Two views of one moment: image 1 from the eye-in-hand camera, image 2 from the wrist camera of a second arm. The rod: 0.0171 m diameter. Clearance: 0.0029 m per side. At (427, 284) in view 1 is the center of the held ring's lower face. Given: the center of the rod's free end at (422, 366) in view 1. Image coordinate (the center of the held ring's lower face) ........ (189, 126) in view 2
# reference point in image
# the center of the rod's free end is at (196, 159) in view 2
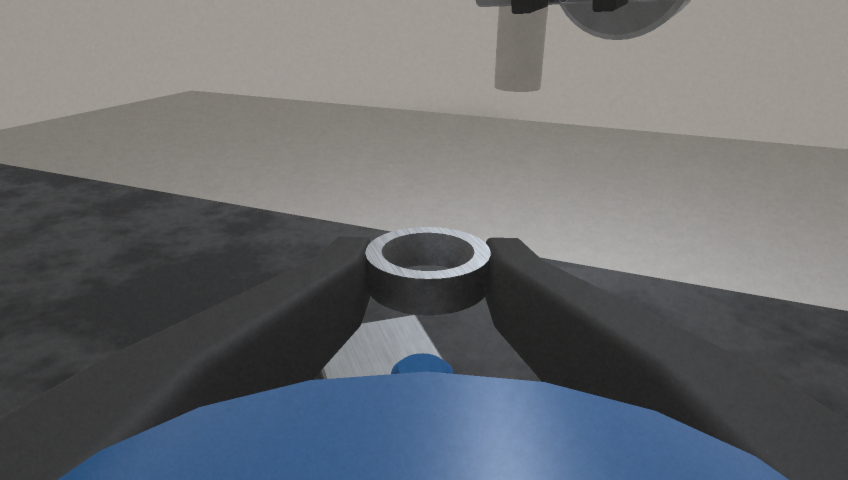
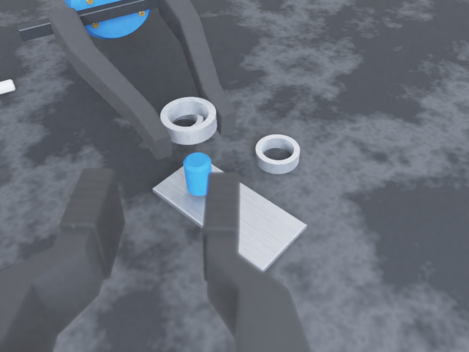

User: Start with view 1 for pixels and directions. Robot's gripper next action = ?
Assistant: It's lined up and straight, so guide it straight on.
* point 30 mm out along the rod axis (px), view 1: (422, 267)
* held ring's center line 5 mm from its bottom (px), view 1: (427, 267)
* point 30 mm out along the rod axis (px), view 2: (192, 121)
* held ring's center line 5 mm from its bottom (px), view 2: (189, 120)
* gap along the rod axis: 26 mm
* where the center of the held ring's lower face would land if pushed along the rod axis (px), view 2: (194, 159)
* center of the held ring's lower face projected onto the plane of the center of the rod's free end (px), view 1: (427, 369)
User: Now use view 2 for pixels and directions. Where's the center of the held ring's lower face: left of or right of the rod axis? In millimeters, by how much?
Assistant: 2 mm left
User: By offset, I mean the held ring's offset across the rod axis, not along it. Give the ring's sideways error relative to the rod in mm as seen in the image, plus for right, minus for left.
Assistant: -2 mm
